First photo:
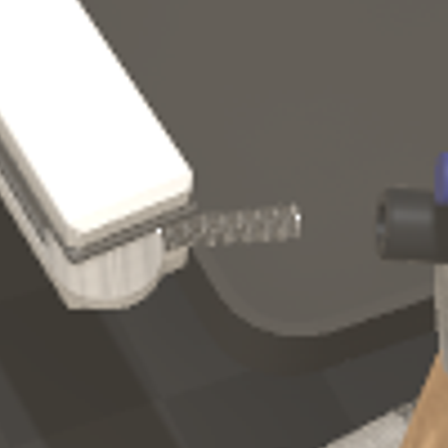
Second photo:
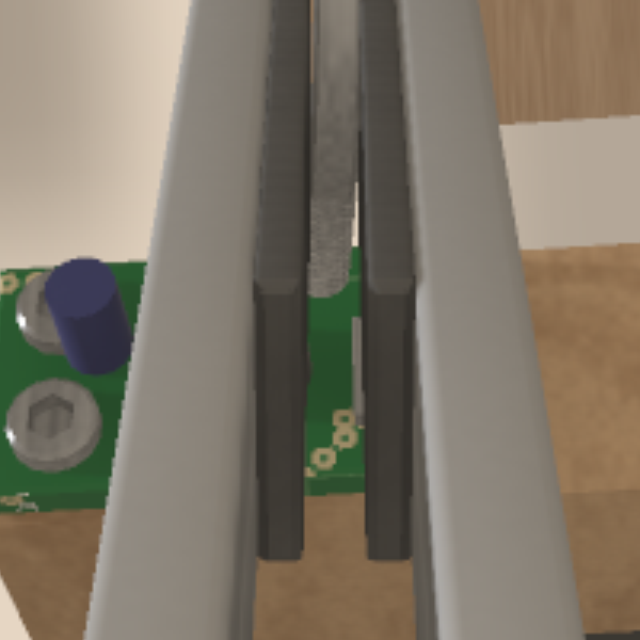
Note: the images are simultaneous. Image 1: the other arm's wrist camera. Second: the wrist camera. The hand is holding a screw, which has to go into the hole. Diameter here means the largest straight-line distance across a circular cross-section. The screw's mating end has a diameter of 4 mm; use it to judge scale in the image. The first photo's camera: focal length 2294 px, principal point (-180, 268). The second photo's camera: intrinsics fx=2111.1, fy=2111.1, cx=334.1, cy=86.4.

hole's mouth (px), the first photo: (381, 223)
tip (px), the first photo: (296, 221)
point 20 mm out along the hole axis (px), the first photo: (187, 212)
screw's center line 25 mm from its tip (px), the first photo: (62, 241)
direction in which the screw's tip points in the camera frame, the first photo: [0.99, -0.08, -0.12]
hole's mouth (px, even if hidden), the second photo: (241, 288)
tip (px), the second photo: (319, 275)
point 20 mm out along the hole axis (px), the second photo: (202, 116)
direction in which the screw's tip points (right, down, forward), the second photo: [-0.05, 0.68, 0.73]
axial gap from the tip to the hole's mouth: 7 mm
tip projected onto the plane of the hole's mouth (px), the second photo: (329, 334)
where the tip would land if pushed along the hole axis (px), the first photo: (366, 225)

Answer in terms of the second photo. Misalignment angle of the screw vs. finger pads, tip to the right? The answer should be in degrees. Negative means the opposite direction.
-3

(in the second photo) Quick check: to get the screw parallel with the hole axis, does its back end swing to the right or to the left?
left

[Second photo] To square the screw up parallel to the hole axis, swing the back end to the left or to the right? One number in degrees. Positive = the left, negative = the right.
9

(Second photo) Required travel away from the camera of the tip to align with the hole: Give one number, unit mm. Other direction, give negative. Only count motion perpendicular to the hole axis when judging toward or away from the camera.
5

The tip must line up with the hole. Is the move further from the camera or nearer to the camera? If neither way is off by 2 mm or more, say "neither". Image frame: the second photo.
further

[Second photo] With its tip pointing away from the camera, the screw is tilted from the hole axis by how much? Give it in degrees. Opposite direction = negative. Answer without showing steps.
-3

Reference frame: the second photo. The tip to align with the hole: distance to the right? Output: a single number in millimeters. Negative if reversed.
-5

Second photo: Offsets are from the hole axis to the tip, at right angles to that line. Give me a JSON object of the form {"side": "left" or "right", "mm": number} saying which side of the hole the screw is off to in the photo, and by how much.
{"side": "right", "mm": 5}
